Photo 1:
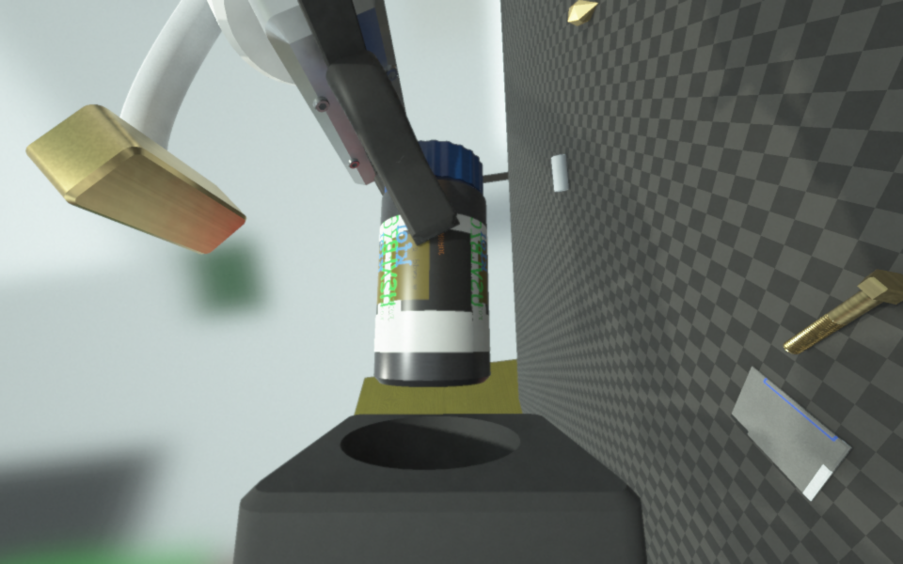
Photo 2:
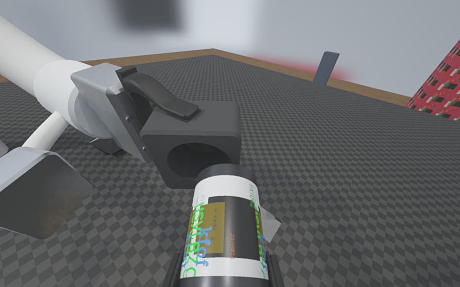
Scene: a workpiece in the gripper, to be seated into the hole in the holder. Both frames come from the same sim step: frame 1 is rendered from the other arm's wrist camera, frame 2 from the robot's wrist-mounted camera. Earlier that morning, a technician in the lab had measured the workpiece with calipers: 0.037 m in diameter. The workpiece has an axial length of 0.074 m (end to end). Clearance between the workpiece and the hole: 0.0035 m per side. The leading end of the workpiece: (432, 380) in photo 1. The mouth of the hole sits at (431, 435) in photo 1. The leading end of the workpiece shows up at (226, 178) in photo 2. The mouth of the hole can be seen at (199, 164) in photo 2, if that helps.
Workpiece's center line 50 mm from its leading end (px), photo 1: (434, 232)
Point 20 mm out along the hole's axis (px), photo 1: (432, 355)
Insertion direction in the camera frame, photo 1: [0.00, 0.98, -0.19]
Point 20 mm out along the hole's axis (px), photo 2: (194, 191)
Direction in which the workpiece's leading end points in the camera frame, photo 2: [0.01, -0.72, 0.70]
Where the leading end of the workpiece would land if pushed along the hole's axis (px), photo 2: (227, 164)
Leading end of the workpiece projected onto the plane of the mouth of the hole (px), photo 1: (432, 418)

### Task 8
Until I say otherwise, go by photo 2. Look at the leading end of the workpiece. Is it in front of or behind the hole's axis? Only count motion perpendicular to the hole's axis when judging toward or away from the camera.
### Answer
In front

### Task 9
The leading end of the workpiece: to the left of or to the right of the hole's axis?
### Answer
Right
